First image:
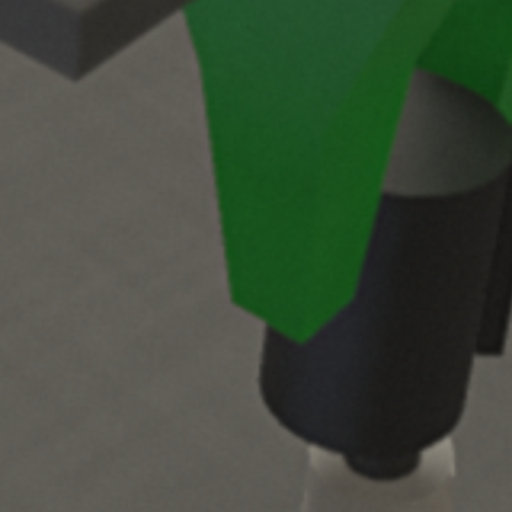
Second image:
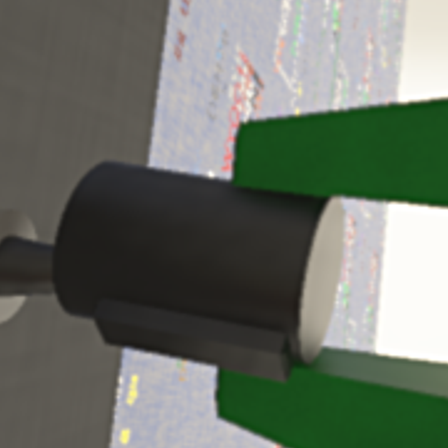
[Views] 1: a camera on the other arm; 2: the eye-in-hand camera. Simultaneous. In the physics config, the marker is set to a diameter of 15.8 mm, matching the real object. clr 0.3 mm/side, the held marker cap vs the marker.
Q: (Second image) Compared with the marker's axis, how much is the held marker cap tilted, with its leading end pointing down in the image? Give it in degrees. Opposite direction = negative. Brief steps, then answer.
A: Leading end at [94, 237]
30 mm back along its center line: [324, 278]
If it were straight, that would be at [328, 256]
The difference has a component of 22.3 px down in the image
At about 8.62 px/mm, that's 22.3 / 8.62 = 2.6 mm
Its tail end leans asin(2.6 / 30) = 5° that way, so its leading end points up in the image
So: -5
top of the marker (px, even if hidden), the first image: [387, 370]
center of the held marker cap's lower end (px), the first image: [361, 390]
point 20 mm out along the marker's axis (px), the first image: [398, 207]
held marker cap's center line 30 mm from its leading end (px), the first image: [403, 128]
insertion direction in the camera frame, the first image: [-0.03, 0.81, 0.58]
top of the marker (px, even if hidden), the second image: [85, 273]
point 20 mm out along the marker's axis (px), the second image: [238, 286]
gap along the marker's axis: 1.0 mm
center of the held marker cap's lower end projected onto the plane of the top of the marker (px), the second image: [87, 236]
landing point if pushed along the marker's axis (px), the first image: [361, 397]
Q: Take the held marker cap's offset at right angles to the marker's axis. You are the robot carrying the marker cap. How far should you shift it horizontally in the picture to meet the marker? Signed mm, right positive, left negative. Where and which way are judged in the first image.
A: +2.3 mm
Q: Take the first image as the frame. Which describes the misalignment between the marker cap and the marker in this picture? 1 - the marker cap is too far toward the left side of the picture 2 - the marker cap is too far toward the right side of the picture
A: 1
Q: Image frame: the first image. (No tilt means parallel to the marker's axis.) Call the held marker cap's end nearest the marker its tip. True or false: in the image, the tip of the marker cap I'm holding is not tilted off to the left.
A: False
